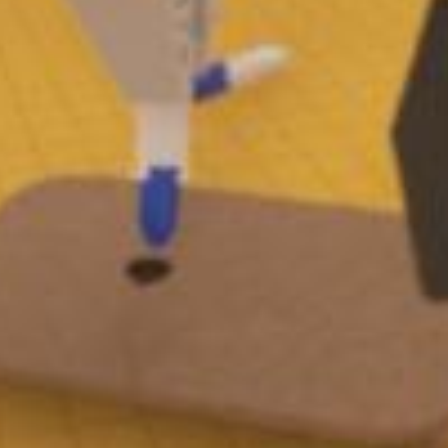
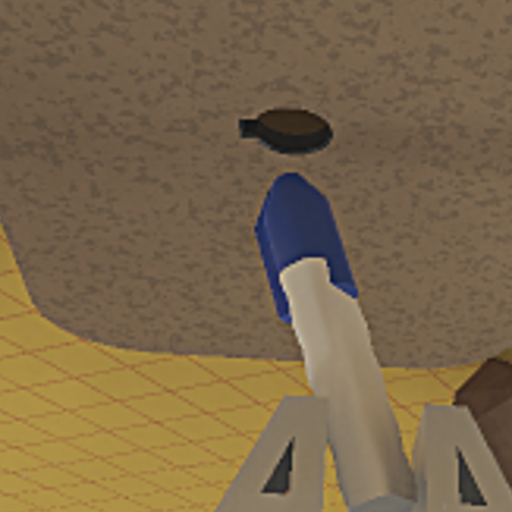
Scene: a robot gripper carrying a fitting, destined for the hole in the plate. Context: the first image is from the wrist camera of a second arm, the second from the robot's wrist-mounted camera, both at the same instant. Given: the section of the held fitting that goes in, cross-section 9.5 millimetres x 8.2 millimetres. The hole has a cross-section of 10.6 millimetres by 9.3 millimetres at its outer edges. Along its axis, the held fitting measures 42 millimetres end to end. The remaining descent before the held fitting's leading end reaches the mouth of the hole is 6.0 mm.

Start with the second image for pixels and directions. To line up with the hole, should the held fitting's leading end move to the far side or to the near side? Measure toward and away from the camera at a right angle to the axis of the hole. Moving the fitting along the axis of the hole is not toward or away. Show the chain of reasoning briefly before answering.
The second image: tip at [287, 181], hole at [291, 132]
The first image: tip at [155, 245], hole at [148, 269]
Let g be the gap along the axis, d the offset away from the second image's camera, and s the offset to the right in the second image
s ≈ 0.0 mm
In the second image it looks 5.9 mm out along the axis: 0.82 g + 0.57 d = 5.9
In the first image it looks 1.6 mm across the axis (right is positive): 0.93 d + 0.36 s = 1.6
Solving: g = 6.0 mm, d = 1.7 mm
=> Near side

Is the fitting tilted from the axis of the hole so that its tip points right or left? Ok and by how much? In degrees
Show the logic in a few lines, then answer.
Tip at [287, 181]
30 mm back along its center line: [354, 405]
If it were straight, that would be at [265, 414]
The difference has a component of 87.7 px right
At about 9.25 px/mm, that's 87.7 / 9.25 = 9.5 mm
Its tail end leans asin(9.5 / 30) = 18° that way, so its tip points left
=> 18° left

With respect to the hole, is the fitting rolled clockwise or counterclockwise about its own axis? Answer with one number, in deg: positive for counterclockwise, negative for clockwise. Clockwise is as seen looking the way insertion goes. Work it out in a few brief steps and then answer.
Across its tip, its midline runs from [272, 188] to [302, 173]
Matched to the hole, that would run from [270, 184] to [304, 177]
So it's rolled about 30° counterclockwise
=> 30
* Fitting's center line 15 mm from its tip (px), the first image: [160, 172]
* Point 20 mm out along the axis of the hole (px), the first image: [145, 183]
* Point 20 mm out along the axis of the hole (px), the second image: [278, 276]
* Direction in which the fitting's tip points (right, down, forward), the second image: [-0.30, -0.83, 0.46]
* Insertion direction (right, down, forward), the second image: [0.01, -0.86, 0.51]
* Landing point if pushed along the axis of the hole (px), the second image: [291, 140]
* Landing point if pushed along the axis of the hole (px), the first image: [156, 270]

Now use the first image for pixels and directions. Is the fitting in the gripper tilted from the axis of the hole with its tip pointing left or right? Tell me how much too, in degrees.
5° left

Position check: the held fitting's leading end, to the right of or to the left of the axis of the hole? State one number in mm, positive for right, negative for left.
1.6

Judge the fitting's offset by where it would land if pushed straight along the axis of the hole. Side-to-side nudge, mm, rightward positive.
-1.6 mm
